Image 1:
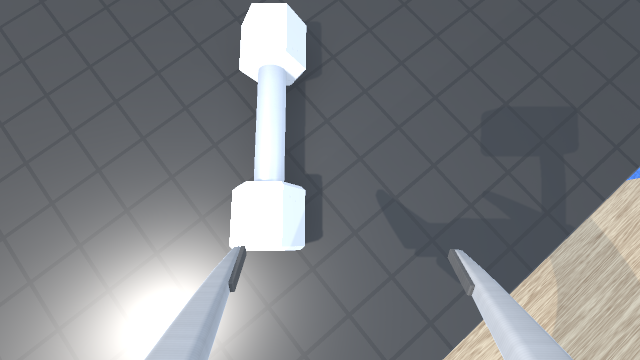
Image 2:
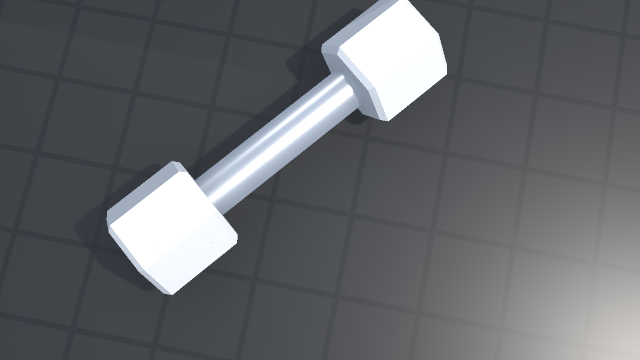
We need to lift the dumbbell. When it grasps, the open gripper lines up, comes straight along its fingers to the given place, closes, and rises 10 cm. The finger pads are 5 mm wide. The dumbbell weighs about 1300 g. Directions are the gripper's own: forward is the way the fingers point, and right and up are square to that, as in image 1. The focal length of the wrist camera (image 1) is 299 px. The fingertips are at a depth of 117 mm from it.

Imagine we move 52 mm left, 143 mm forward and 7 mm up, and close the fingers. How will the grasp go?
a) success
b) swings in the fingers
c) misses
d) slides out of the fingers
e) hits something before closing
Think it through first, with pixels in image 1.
Open fingertips: (219, 120) and (318, 121)
Their height above the table: 35 mm
Way in: clear.
The fingers overlap it by 5 mm from their tips.
They meet a corner or a slope.
That's too steep for friction to hold.
Answer: d
